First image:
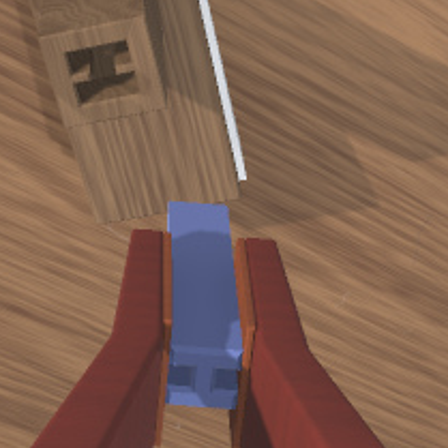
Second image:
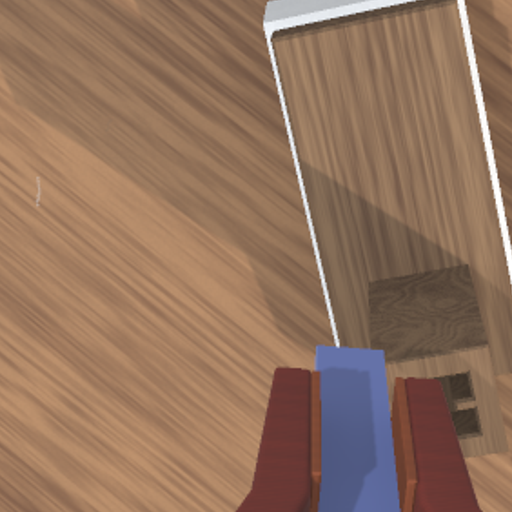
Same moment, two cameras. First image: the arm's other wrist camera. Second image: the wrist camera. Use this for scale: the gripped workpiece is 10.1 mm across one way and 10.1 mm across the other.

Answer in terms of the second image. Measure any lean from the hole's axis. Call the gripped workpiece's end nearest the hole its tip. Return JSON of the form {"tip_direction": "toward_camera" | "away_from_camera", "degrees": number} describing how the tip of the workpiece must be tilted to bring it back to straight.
{"tip_direction": "away_from_camera", "degrees": 6}
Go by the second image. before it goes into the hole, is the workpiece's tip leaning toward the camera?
yes
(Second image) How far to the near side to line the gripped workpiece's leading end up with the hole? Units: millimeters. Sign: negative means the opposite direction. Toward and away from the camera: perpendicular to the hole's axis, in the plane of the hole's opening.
-18.6
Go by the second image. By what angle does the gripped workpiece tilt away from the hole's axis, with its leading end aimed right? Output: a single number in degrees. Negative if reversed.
-1
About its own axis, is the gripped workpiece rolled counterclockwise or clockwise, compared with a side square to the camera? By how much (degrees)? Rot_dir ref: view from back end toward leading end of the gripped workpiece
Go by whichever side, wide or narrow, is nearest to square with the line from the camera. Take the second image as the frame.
clockwise, 7 deg
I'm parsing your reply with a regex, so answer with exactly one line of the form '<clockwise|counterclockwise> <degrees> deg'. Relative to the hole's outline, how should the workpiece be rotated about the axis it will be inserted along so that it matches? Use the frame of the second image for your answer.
counterclockwise 17 deg
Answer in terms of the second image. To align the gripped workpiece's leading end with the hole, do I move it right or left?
right
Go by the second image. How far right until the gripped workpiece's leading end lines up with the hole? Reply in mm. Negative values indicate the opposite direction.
+14.6
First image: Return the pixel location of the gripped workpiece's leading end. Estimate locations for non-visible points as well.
(195, 226)
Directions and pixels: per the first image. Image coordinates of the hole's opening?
(103, 74)
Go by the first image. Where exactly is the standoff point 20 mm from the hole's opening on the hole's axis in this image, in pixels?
(101, 131)
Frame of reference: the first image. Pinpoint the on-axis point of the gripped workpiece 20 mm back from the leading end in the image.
(198, 293)
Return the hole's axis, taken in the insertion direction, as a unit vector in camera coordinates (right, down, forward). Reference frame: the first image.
[0.02, -0.44, 0.90]
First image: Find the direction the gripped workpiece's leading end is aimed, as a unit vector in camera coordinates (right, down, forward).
[0.06, -0.35, 0.94]
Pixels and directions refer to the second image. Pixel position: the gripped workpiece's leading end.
(346, 374)
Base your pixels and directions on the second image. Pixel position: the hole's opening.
(440, 409)
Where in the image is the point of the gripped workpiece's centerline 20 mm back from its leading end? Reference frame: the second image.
(350, 452)
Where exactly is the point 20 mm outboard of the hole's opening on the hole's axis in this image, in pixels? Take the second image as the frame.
(448, 467)
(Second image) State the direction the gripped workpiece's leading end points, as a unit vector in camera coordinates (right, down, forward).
[0.06, -0.35, 0.94]
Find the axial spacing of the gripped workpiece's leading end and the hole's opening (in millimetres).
23.9 mm
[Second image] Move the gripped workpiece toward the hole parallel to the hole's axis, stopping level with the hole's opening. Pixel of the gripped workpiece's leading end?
(347, 313)
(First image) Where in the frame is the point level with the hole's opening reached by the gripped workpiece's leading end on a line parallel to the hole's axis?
(188, 151)
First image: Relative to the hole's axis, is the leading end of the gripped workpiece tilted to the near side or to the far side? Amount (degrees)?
far side, 6 deg
